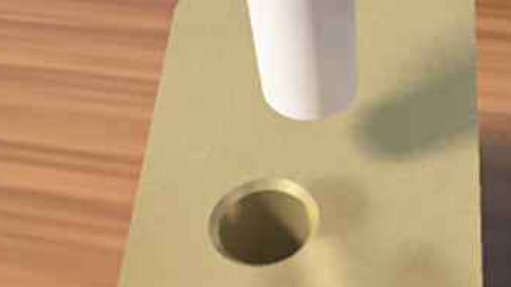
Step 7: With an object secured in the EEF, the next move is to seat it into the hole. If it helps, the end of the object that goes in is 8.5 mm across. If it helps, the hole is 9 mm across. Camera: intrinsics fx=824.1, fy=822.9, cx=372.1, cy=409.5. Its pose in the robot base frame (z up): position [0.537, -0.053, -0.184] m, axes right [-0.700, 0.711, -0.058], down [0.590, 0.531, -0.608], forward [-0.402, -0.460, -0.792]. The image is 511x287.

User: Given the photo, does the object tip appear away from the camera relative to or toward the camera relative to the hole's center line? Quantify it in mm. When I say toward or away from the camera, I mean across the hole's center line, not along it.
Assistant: away, 7 mm
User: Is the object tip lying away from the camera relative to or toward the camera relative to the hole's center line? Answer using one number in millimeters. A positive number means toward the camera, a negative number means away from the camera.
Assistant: -7
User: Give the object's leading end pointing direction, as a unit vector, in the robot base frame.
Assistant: [-0.12, -0.17, -0.98]
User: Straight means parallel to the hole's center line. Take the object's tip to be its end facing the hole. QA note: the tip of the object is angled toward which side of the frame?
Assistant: Left
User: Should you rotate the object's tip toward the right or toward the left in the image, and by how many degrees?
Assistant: Toward the right, 3°
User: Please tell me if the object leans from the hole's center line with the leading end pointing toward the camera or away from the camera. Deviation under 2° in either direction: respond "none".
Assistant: none
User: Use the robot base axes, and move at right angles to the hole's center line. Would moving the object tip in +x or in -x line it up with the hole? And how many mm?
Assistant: +x, 10 mm
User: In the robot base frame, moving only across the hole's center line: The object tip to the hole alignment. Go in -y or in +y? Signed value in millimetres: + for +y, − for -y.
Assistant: 2
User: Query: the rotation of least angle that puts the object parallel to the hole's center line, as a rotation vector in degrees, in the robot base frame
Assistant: [2, 2, -1]
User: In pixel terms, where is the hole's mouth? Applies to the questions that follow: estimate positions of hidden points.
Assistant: (263, 221)
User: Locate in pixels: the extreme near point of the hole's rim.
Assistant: (270, 259)
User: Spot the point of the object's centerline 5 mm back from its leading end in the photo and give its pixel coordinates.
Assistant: (306, 37)
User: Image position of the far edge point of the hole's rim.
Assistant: (256, 185)
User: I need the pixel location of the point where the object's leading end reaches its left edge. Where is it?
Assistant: (263, 92)
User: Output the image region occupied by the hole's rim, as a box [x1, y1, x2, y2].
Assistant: [216, 184, 310, 260]
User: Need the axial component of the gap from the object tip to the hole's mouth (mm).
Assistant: 8 mm
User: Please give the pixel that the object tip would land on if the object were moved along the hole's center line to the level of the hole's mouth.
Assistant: (322, 151)
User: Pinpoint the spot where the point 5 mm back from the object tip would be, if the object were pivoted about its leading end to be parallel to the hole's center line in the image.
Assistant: (303, 37)
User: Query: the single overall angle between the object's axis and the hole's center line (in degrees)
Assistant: 3°
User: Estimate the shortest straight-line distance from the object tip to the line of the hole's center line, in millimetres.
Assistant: 10 mm
